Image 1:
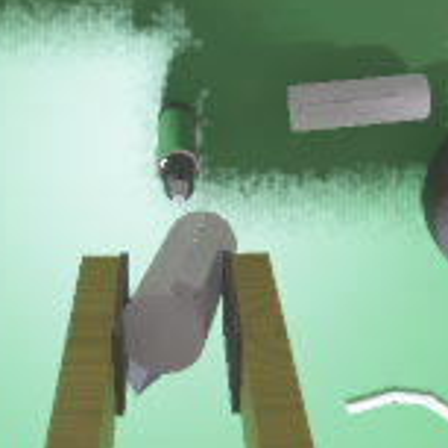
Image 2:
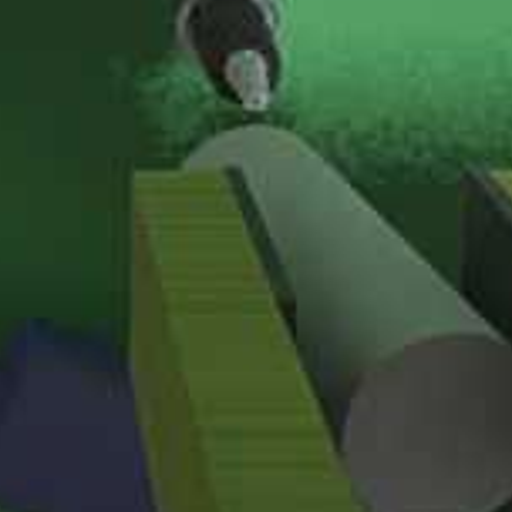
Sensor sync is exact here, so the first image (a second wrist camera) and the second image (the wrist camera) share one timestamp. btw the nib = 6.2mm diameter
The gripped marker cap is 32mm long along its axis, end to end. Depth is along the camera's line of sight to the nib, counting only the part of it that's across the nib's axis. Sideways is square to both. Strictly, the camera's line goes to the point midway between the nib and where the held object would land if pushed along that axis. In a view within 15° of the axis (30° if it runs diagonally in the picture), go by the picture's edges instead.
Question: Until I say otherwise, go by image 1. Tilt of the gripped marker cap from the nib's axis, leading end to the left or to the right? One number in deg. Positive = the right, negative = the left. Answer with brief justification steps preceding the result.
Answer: Leading end at (202, 243)
30 mm back along its center line: (164, 328)
If it were straight, that would be at (210, 330)
The difference has a component of 46.4 px to the left
At about 8.36 px/mm, that's 46.4 / 8.36 = 5.6 mm
Its rear end leans asin(5.6 / 30) = 11° that way, so its leading end points to the right
=> 11
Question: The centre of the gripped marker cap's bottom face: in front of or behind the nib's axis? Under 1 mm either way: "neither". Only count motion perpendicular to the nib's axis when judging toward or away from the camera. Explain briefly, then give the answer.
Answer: Image 1: leading end at (202, 243), nib at (179, 199)
Image 2: leading end at (248, 204), nib at (256, 98)
Let g be the gap along the axis, d the offset away from image 1's camera, and s the offset to the right in image 1
s ≈ 3.2 mm
In image 1 it looks 6.7 mm out along the axis: 0.31 g + 0.95 d - 0.03 s = 6.7
In image 2 it looks 6.0 mm out along the axis: 0.33 g - 0.89 d - 0.31 s = 6.0
Solving: g = 21.5 mm, d = 0.1 mm
=> neither
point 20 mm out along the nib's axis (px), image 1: (180, 240)
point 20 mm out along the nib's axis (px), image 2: (296, 197)
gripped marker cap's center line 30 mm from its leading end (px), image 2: (432, 417)
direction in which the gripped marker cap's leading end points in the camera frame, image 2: [-0.19, -0.22, 0.96]
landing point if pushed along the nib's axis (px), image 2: (212, 97)
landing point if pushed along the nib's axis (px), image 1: (197, 199)
